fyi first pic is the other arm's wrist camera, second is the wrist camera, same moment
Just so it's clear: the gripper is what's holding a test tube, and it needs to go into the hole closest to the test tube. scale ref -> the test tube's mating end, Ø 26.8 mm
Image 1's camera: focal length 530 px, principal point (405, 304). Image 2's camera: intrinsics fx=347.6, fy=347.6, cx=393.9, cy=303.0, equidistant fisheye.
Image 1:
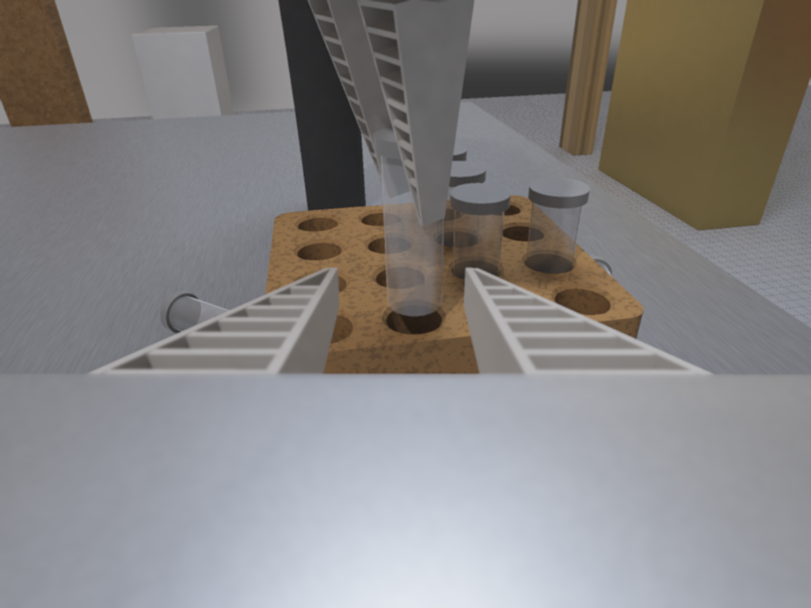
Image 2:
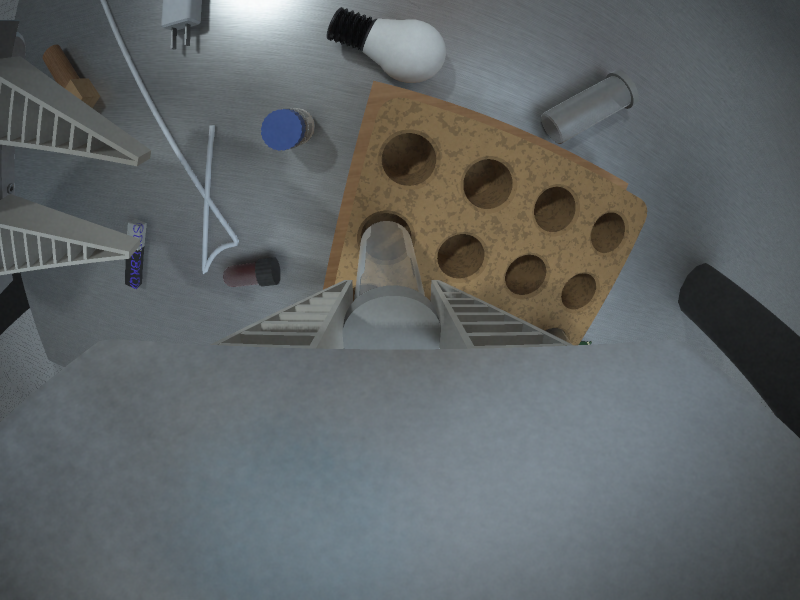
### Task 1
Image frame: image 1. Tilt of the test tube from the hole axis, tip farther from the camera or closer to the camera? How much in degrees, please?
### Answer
0°

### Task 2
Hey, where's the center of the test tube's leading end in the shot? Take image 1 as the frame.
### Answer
(414, 303)

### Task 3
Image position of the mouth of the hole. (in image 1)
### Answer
(414, 316)

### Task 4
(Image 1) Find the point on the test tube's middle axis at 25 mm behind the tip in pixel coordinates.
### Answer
(414, 256)

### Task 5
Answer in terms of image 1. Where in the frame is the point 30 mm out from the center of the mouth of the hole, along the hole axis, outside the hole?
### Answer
(413, 262)

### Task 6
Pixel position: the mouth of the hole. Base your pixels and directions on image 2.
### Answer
(386, 238)

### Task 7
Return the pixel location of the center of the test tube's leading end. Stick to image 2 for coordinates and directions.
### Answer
(386, 244)

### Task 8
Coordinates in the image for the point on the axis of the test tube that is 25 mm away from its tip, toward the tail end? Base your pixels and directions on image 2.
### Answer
(387, 264)

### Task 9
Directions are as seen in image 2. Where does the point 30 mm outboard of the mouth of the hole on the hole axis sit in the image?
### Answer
(387, 261)

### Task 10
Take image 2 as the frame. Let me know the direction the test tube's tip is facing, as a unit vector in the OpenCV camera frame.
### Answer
[-0.04, -0.52, 0.85]

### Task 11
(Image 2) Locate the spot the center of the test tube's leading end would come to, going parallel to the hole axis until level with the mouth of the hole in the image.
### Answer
(385, 239)

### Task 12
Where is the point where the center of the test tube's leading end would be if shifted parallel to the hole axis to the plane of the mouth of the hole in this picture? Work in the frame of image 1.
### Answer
(415, 316)
